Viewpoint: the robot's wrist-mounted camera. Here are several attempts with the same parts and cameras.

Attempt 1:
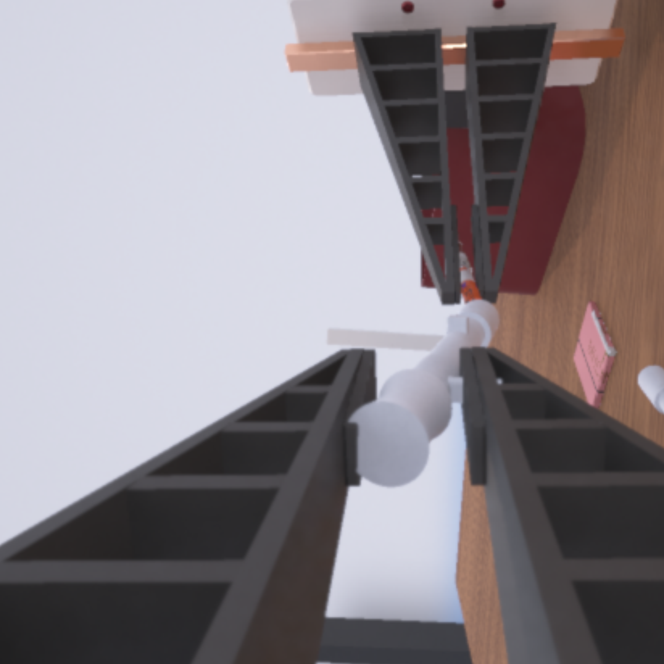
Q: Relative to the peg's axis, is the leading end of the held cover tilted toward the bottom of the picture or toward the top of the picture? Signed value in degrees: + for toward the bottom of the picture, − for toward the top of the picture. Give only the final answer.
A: 0
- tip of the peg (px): (474, 306)
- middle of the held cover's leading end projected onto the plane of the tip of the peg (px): (475, 306)

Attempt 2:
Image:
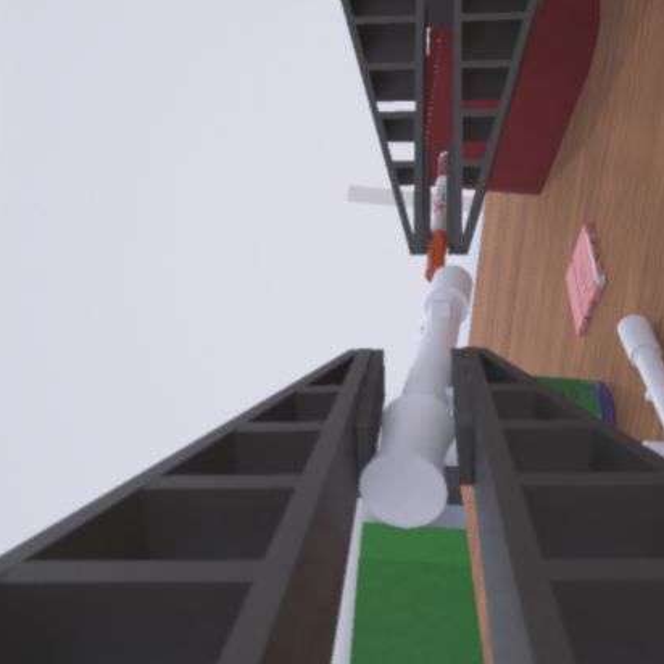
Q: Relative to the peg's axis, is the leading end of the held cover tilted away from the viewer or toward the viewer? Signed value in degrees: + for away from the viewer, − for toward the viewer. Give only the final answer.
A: 1
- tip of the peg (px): (434, 275)
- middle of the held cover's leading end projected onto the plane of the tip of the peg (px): (452, 276)
